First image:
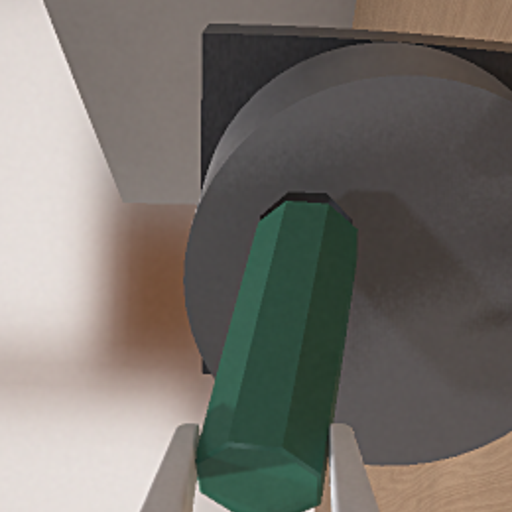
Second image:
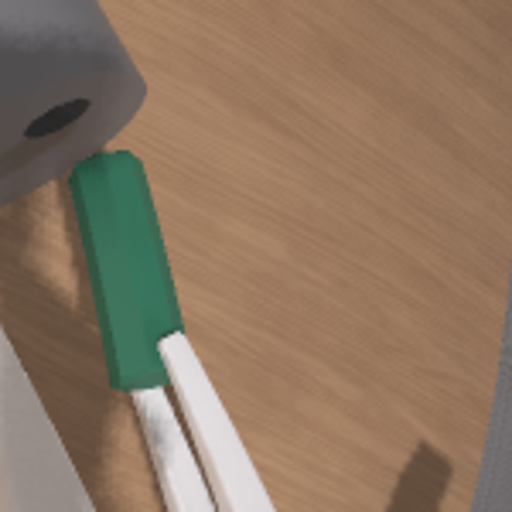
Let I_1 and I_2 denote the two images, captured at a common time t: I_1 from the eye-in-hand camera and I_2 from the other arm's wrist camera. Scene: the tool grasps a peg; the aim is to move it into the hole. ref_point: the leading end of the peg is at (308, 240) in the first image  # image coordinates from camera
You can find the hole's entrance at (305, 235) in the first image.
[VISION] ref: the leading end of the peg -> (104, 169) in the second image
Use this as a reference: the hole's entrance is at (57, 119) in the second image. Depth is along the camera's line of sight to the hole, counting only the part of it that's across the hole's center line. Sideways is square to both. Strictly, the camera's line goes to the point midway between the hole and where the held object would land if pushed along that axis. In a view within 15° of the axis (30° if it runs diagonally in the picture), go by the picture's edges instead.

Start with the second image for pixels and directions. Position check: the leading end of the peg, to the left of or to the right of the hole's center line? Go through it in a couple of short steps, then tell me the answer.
Tip at (104, 169), hole at (57, 119)
Gap along the axis ≈ 18.9 mm
Pushed straight in, it lands at (75, 113)
Its miss has a component of 18.9 px to the right
Scale that way ≈ 3.36 px/mm
Offset = 18.9 / 3.36 = 5.6 mm
=> Right

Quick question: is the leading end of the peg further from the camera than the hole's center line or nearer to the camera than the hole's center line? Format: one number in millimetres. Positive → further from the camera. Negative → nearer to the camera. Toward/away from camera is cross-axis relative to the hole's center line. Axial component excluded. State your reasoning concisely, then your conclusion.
The second image: tip at (104, 169), hole at (57, 119)
The first image: tip at (308, 240), hole at (305, 235)
Let g be the gap along the axis, d the offset away from the second image's camera, and s the offset to the right in the second image
s ≈ 5.6 mm
In the second image it looks 19.0 mm out along the axis: 0.96 g + 0.29 d = 19.0
In the first image it looks 0.6 mm across the axis (right is positive): 0.9 d - 0.43 s = 0.6
Solving: g = 18.8 mm, d = 3.3 mm
=> +3.3

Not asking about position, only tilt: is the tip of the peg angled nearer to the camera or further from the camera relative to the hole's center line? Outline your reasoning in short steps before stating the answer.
If it were straight, the peg would be seen about 78° from end-on
It's seen about 63° from end-on
Its back end leans 78 - 63 = 15° nearer to the camera, so its tip points further from the camera
=> Further
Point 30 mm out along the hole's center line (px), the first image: (306, 290)
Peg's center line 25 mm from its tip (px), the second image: (124, 247)
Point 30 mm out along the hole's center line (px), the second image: (103, 210)
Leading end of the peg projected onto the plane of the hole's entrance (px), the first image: (307, 209)

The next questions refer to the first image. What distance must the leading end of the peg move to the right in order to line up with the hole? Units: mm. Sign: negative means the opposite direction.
-0.6
